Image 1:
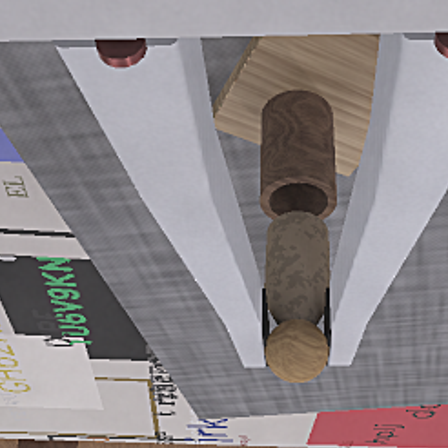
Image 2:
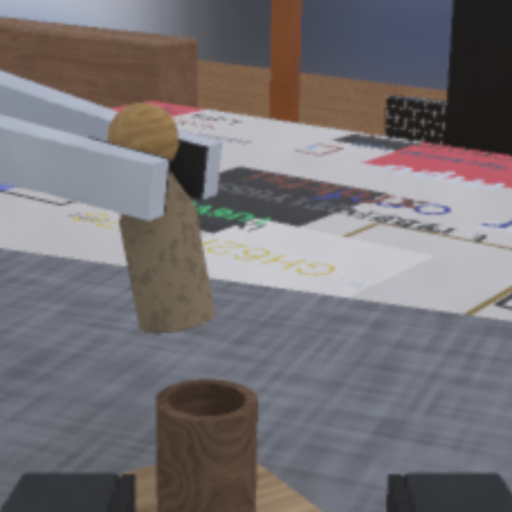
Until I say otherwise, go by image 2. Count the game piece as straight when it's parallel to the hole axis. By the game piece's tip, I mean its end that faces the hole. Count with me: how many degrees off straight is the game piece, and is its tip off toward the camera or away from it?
5 degrees, toward the camera.
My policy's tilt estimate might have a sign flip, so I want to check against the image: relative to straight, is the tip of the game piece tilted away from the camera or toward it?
The tip is tilted toward the camera.
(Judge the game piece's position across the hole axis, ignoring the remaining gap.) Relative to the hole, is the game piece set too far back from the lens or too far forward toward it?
Too far back from the lens, 4 mm.
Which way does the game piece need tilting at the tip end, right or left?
Left
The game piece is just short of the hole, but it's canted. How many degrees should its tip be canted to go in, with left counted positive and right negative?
+10°
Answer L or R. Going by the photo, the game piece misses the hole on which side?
L
